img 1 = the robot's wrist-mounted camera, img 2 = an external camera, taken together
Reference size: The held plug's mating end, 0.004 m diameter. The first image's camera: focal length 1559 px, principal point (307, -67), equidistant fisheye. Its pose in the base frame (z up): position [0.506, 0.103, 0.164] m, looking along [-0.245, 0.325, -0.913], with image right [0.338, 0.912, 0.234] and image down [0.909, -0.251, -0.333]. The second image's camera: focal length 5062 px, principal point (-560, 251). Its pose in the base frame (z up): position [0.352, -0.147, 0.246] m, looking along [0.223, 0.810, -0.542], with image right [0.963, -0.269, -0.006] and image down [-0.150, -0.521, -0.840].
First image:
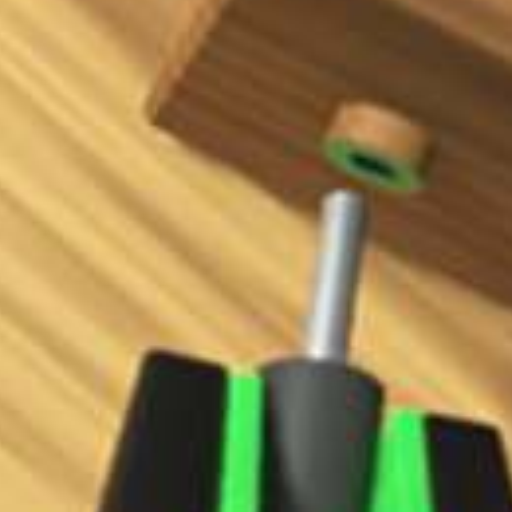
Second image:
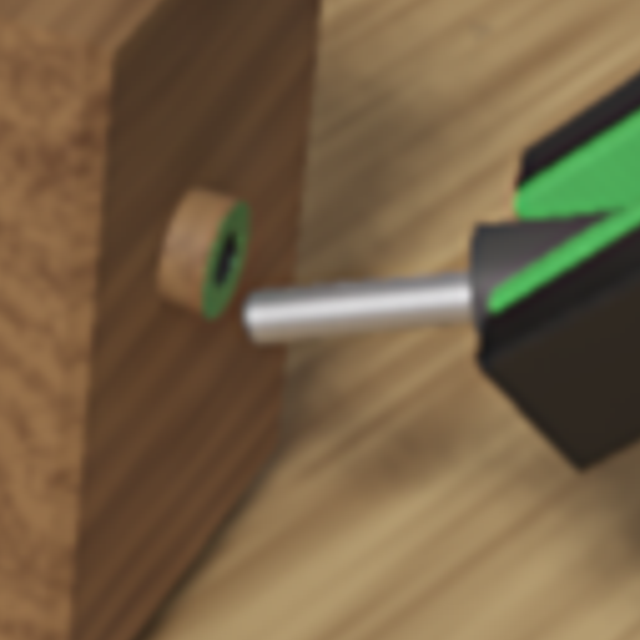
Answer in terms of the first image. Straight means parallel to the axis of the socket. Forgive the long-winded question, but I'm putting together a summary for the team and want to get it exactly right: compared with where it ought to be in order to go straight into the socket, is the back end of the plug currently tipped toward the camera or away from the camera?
Toward
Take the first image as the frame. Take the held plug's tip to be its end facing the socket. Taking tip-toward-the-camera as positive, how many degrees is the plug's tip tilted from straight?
-16 degrees
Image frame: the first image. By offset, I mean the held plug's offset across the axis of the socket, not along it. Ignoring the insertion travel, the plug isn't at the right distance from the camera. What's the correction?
Bring it closer to the camera.
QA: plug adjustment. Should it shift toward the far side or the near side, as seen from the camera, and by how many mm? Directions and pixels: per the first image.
Near side, 4.5 mm
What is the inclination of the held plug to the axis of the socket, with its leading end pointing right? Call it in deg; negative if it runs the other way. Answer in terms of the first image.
-14
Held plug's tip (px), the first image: (347, 199)
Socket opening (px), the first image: (372, 166)
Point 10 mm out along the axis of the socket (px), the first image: (325, 270)
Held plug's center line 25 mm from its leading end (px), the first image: (308, 464)
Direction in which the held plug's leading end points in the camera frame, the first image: [0.14, -0.76, 0.64]
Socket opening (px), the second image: (225, 259)
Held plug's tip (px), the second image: (249, 318)
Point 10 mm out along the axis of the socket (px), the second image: (351, 295)
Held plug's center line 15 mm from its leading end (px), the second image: (445, 299)
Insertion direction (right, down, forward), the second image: [-0.87, -0.26, 0.42]
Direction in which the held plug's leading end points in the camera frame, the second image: [-0.91, 0.10, 0.41]
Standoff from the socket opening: 2.3 mm
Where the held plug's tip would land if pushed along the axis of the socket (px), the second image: (220, 310)
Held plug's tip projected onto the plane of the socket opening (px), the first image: (357, 176)
